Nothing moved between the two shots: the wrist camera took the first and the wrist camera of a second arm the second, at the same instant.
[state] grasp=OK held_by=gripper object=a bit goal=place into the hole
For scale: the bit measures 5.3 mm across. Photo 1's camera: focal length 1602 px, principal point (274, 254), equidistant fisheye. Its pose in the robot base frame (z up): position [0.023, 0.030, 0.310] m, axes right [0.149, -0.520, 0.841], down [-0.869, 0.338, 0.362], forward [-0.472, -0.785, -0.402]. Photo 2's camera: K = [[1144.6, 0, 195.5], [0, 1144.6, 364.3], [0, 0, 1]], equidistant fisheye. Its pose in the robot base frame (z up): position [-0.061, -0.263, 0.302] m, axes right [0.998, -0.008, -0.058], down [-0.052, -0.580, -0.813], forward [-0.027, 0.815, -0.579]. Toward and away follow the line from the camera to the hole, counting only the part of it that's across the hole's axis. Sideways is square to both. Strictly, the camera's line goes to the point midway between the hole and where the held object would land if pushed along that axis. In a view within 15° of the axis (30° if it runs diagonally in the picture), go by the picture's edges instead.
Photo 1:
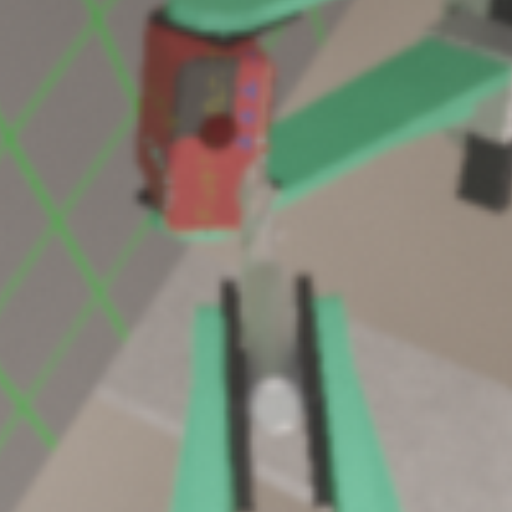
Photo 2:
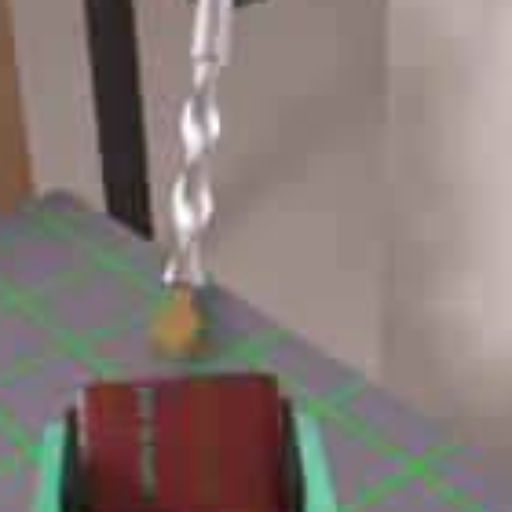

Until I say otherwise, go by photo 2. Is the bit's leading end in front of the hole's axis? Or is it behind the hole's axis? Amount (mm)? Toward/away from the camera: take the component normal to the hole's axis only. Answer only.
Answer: In front, 2.2 mm

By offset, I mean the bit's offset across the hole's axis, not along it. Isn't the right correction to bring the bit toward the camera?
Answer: No

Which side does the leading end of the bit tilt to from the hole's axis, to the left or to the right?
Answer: Left

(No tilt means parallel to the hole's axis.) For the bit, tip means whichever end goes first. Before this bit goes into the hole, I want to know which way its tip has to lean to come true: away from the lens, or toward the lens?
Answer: Away from the lens

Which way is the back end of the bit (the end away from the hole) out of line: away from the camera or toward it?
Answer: Away from the camera
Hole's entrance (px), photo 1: (218, 131)
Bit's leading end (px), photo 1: (258, 179)
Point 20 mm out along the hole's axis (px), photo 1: (259, 201)
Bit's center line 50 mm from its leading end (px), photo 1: (270, 340)
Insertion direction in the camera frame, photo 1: [-0.28, -0.50, 0.82]
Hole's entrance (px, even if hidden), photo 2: (196, 378)
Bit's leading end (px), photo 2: (184, 285)
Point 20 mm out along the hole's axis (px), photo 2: (189, 232)
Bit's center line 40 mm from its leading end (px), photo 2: (210, 46)
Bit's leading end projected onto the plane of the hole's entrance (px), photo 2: (189, 377)
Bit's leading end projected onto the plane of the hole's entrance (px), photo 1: (233, 137)
